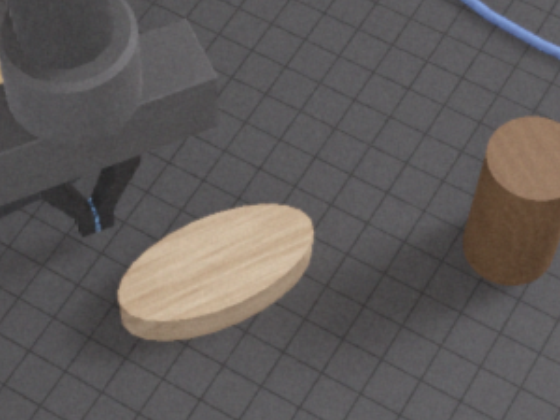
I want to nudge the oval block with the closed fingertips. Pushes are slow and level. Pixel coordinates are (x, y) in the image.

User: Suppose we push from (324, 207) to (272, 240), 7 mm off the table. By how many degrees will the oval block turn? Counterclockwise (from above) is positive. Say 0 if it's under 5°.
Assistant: 0
